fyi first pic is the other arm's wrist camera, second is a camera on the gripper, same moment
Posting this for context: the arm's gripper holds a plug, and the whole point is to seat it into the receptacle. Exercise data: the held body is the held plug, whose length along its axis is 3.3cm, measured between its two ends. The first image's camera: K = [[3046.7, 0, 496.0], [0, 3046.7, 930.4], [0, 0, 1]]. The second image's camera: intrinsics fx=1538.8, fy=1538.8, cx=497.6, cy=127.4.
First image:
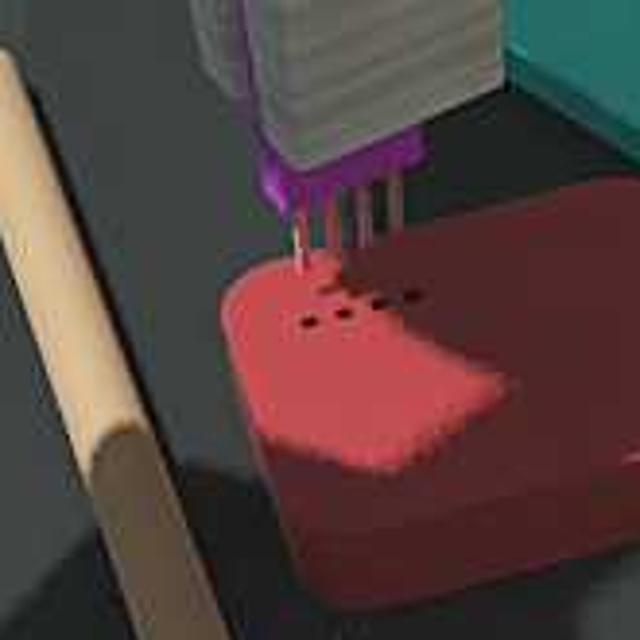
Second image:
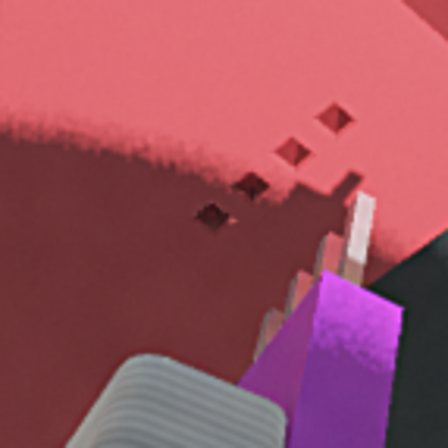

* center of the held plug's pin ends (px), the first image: (351, 249)
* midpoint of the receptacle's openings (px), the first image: (361, 307)
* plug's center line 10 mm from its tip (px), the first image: (343, 169)
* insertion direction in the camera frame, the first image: [0.09, 0.60, 0.79]
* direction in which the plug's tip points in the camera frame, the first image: [0.04, 0.58, 0.81]
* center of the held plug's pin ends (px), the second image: (317, 260)
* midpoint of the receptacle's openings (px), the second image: (272, 171)
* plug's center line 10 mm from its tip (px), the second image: (292, 384)
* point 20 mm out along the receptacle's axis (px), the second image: (228, 426)
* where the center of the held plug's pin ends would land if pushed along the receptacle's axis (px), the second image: (322, 220)
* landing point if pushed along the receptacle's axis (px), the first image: (356, 277)
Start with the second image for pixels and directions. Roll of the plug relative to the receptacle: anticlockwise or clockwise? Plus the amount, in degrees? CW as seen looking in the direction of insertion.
15° anticlockwise
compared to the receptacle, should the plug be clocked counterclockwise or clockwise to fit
clockwise
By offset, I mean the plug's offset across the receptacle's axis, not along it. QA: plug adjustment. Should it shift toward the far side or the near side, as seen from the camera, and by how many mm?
Near side, 3.2 mm
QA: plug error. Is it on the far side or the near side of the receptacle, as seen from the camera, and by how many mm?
Far side, 3.2 mm
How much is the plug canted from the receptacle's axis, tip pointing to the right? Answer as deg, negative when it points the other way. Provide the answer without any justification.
+3
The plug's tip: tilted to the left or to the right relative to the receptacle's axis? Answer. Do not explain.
right
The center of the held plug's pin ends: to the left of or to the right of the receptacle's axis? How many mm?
3.3 mm right
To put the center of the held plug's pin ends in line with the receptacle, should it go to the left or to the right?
left
